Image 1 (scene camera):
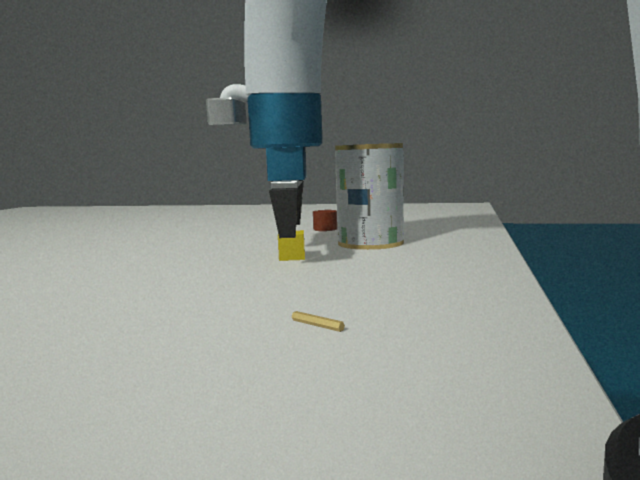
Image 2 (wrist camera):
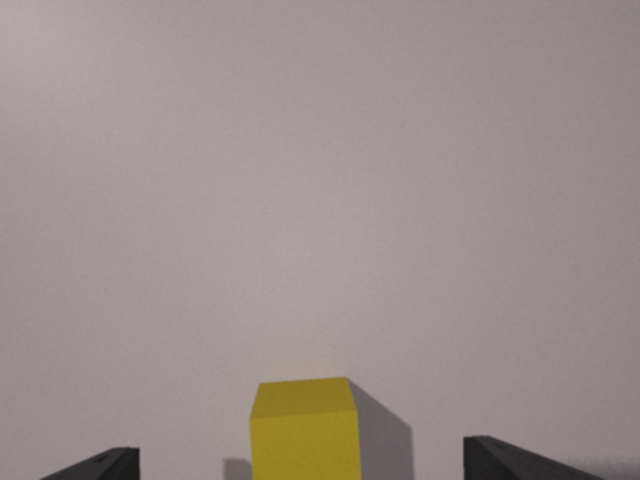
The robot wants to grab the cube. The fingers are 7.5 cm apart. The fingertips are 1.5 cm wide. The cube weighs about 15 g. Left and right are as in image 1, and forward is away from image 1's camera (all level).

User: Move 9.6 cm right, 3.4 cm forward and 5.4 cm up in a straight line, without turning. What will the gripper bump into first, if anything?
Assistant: The can
